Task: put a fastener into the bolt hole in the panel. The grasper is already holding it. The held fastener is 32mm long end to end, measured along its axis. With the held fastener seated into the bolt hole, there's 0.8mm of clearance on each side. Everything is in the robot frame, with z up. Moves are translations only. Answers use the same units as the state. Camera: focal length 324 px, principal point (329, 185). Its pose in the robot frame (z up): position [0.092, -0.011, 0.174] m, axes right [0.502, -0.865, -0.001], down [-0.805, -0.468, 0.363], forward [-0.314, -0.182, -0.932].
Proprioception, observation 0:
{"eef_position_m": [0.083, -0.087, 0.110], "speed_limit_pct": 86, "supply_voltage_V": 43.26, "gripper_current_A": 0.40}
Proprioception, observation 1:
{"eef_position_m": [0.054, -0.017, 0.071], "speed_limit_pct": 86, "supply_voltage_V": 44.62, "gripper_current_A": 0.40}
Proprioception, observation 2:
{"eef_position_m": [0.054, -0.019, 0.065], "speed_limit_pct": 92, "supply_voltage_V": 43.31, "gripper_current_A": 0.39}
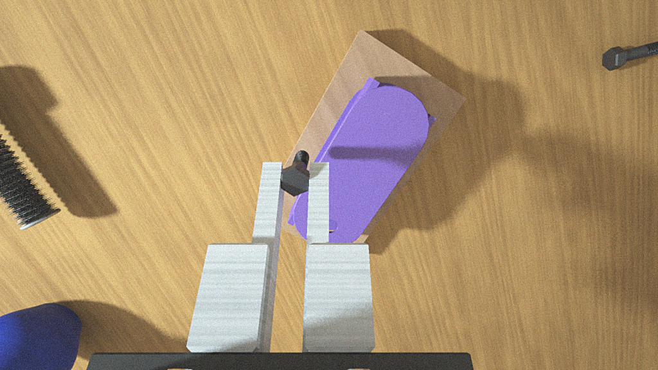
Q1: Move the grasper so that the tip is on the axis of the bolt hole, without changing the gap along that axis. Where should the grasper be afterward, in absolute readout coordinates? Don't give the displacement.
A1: [0.028, -0.048, 0.065]
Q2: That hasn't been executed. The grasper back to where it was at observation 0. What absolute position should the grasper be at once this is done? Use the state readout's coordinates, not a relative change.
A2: [0.083, -0.087, 0.110]
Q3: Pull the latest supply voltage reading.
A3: 43.31 V
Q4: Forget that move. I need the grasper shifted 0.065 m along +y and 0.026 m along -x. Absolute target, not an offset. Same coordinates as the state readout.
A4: [0.028, 0.046, 0.065]
